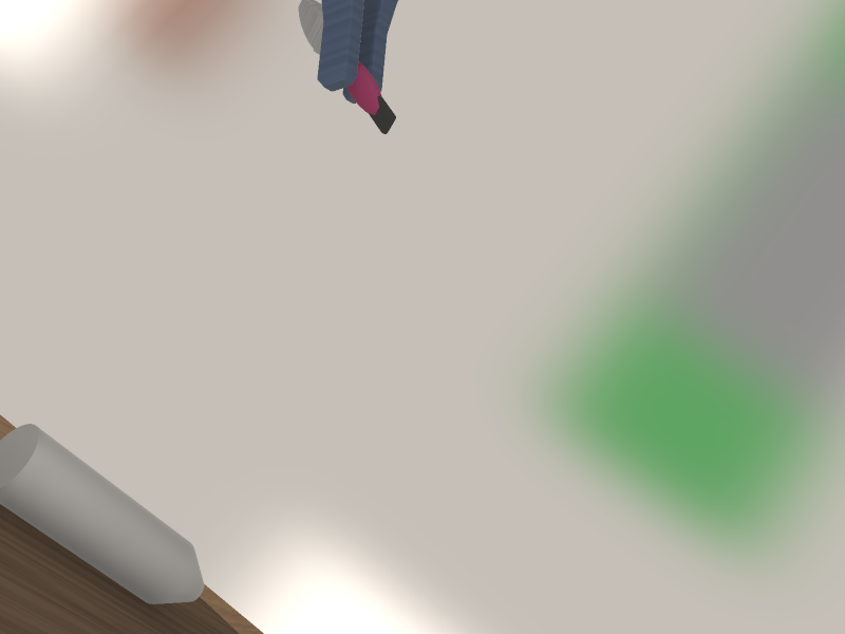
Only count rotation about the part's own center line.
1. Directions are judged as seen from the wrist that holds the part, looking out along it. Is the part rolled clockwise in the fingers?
yes
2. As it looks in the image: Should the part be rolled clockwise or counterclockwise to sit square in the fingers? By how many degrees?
12.7° clockwise
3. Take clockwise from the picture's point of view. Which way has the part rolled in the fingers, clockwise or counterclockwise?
counterclockwise
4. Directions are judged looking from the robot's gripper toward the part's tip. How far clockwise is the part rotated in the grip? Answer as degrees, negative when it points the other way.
12.7
